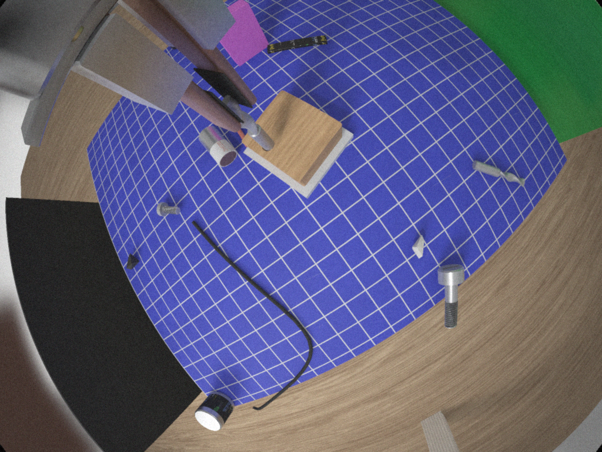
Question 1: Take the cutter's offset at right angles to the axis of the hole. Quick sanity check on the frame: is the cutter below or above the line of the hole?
Below
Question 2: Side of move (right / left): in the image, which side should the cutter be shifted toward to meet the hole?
Left
